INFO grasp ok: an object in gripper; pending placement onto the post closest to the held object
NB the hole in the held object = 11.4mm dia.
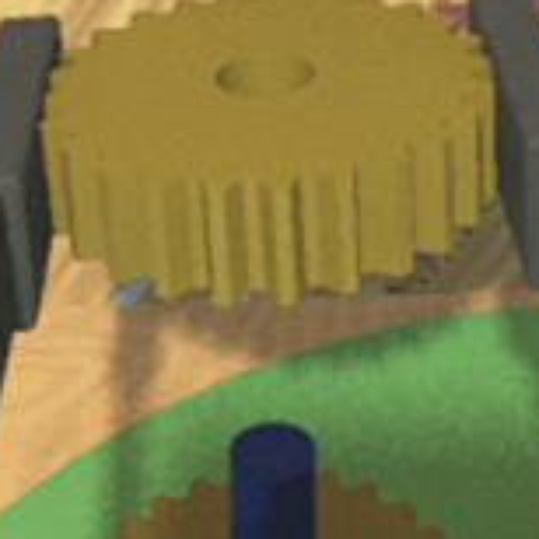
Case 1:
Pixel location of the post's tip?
(272, 450)

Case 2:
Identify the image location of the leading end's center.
(272, 176)

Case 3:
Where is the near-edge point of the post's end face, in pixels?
(273, 480)

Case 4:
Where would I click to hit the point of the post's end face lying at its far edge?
(272, 421)

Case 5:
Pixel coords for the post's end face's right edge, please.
(317, 449)

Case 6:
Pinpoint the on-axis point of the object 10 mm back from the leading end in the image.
(267, 96)

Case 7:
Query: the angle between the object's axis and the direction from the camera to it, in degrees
61°

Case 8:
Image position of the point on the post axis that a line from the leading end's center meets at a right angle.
(270, 176)

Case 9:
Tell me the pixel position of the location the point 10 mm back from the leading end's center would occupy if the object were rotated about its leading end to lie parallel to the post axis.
(271, 96)

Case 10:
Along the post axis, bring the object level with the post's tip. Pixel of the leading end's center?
(274, 450)

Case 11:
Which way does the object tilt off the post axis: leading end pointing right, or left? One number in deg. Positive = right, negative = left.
3

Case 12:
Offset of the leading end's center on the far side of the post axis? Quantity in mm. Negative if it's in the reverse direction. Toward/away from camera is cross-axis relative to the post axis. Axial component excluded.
0.0

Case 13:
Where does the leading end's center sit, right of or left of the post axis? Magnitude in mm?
Right, 0.1 mm

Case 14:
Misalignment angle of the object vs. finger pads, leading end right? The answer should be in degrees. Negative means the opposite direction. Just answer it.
0
